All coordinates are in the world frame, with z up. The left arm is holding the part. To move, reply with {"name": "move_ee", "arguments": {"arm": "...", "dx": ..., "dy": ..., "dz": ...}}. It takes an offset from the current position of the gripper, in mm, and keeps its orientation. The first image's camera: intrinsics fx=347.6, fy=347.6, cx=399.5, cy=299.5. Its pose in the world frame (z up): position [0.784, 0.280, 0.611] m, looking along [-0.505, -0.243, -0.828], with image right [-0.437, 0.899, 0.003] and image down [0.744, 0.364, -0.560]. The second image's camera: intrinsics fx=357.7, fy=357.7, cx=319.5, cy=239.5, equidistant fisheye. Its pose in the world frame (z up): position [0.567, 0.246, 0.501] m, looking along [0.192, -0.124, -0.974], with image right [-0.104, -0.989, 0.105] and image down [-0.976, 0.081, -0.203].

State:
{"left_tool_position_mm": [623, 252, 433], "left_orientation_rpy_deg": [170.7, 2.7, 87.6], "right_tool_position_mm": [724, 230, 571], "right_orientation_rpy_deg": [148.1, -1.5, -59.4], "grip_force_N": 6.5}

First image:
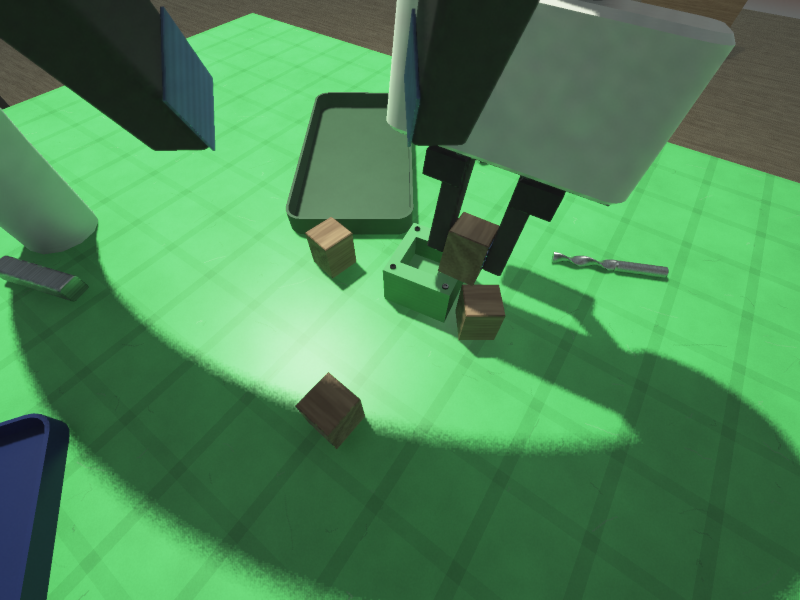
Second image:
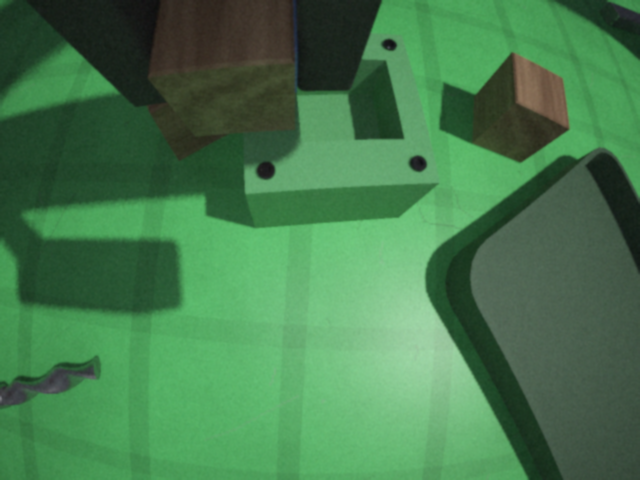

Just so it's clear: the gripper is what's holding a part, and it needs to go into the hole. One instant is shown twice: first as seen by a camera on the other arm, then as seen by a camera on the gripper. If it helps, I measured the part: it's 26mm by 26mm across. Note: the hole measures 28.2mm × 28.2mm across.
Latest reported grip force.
6.5 N

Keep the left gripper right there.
{"name": "move_ee", "arguments": {"arm": "left", "dx": 0, "dy": 0, "dz": 0}}

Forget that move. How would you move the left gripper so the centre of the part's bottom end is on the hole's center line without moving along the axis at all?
{"name": "move_ee", "arguments": {"arm": "left", "dx": -2, "dy": -28, "dz": 0}}
